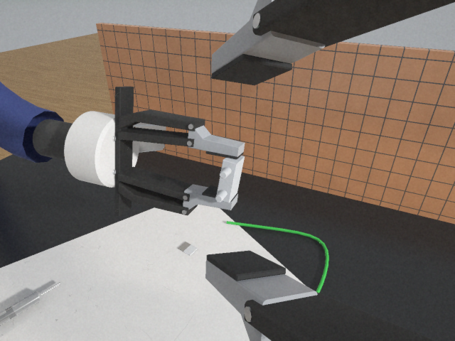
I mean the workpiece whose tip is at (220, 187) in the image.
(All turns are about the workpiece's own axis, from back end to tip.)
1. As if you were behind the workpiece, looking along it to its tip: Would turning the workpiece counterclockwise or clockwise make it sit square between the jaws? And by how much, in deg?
clockwise, 4.0 degrees
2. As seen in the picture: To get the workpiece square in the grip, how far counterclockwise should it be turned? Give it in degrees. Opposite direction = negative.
+4.0
